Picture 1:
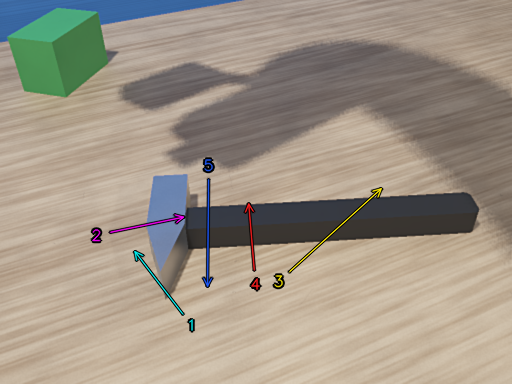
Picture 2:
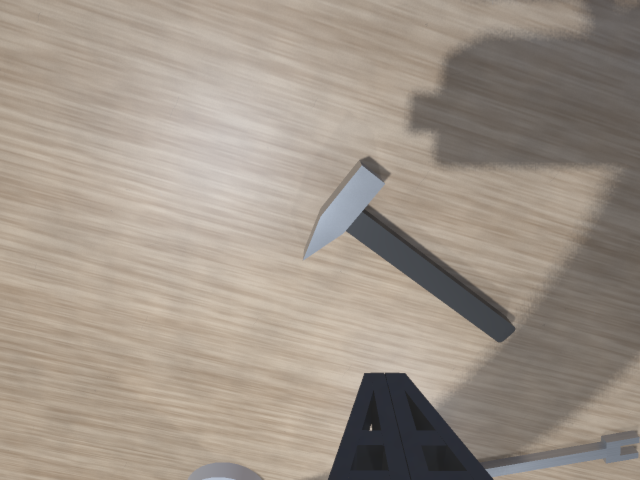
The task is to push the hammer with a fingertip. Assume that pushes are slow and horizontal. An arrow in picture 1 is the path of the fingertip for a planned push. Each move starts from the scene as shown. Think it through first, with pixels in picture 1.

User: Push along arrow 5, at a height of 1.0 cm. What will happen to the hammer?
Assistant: Center of mass: [188, 222]
Path: [208, 179] to [207, 286]
Looking along the push, its line passes 1.2 cm left of the center of mass.
Pushing on the left turns it clockwise.
Answer: It slides, and turns clockwise by about 65° (seen from above).

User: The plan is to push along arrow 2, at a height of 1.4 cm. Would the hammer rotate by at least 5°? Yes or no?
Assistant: Center of mass: [188, 222]
Path: [110, 232] to [183, 217]
Looking along the push, its line passes 0.1 cm left of the center of mass.
That leaves almost no lever to turn it.
Answer: No
